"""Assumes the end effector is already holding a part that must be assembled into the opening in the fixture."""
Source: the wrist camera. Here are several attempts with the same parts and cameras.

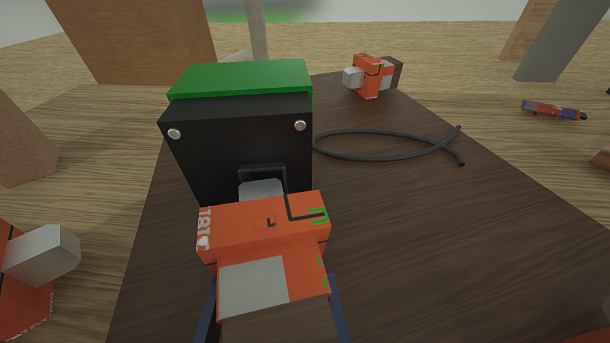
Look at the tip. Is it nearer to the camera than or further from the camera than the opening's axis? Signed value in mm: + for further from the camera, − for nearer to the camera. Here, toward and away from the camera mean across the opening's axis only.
-1.6
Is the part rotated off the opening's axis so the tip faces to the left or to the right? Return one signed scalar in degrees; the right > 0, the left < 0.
-9
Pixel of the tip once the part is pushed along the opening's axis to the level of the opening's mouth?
(261, 183)

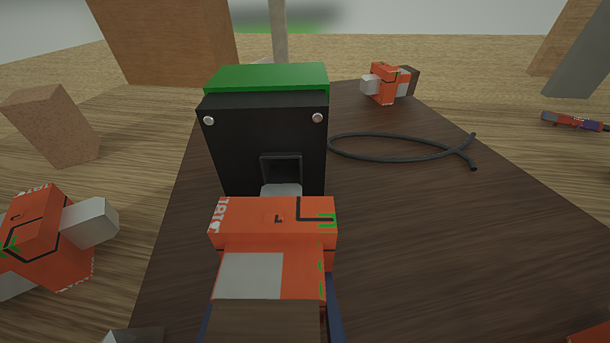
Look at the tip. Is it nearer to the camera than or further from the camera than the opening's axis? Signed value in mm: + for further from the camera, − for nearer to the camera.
-0.5
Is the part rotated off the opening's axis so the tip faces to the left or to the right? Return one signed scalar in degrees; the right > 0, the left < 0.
1
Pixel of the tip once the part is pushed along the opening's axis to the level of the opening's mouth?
(285, 172)

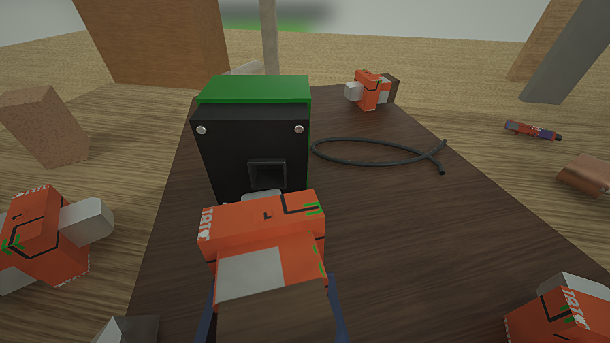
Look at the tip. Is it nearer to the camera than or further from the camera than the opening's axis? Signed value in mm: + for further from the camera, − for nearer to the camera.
-6.5
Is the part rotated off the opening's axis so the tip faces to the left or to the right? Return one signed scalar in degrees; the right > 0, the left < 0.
-10
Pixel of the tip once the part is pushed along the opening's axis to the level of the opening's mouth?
(267, 168)

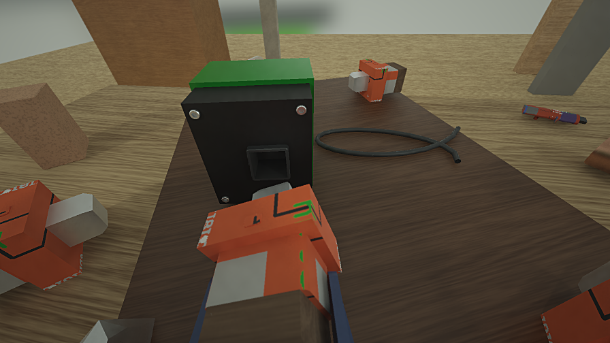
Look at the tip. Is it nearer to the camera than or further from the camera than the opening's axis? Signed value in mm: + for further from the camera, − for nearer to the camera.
1.6
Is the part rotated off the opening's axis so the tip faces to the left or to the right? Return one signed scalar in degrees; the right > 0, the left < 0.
0
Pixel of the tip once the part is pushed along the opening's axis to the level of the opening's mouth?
(280, 168)

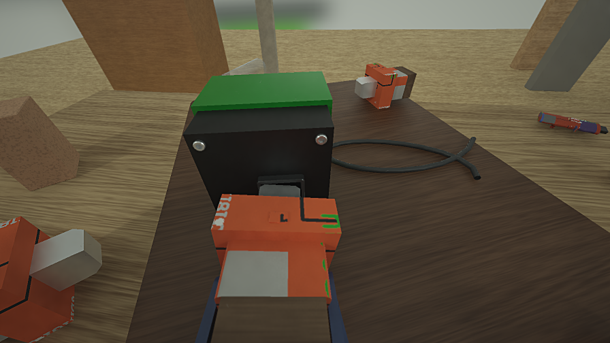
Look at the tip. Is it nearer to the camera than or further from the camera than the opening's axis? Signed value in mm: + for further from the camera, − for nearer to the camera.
-1.2
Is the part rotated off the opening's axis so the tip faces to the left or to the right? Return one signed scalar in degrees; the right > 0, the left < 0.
1
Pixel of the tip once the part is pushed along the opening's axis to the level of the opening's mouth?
(279, 195)

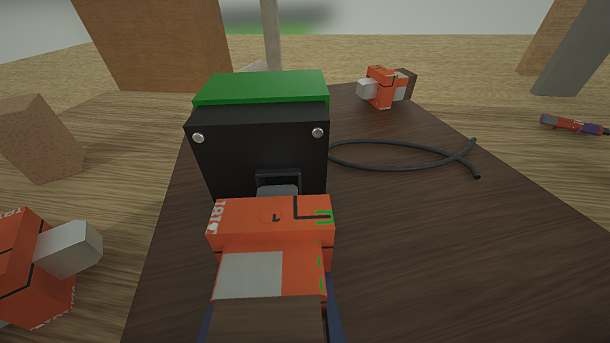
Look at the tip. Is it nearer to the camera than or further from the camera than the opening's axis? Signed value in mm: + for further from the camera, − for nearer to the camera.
0.0
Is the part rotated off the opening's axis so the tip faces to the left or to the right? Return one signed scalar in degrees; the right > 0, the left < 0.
0
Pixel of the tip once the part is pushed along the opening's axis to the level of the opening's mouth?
(279, 190)
